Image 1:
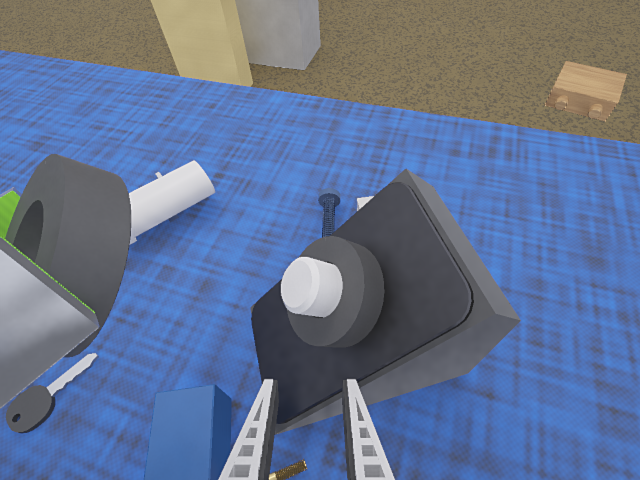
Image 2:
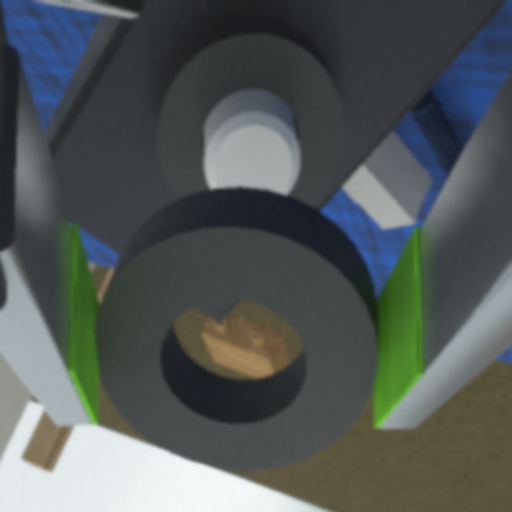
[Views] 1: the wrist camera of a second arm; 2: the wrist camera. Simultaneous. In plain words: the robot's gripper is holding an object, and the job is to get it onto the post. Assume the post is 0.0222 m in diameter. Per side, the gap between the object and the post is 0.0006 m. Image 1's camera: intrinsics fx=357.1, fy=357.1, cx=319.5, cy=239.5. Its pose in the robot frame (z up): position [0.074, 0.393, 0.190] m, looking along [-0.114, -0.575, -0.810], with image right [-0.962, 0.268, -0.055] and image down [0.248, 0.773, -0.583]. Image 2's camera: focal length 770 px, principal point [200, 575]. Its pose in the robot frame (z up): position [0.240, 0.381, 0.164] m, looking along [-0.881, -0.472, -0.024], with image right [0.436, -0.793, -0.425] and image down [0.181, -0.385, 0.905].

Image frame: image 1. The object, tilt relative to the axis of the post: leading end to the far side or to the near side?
far side
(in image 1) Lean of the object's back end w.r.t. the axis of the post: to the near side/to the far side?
near side
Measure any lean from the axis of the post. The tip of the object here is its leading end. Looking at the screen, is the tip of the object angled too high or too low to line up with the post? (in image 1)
Too high
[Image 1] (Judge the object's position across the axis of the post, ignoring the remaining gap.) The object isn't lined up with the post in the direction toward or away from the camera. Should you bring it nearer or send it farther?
Farther
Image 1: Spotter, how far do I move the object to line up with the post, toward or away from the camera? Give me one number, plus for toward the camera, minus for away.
-4.1 mm
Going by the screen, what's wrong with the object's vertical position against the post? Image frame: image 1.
It's low
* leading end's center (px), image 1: [87, 260]
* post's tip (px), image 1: [295, 283]
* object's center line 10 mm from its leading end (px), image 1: [37, 253]
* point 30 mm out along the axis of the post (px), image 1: [227, 269]
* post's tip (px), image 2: [252, 168]
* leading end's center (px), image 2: [241, 321]
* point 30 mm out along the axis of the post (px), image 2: [259, 231]
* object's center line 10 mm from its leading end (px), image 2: [234, 356]
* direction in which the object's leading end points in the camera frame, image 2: [0.14, -0.77, 0.62]
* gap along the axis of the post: 69.9 mm
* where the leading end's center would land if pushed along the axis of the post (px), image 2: [230, 149]
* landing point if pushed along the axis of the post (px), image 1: [299, 298]
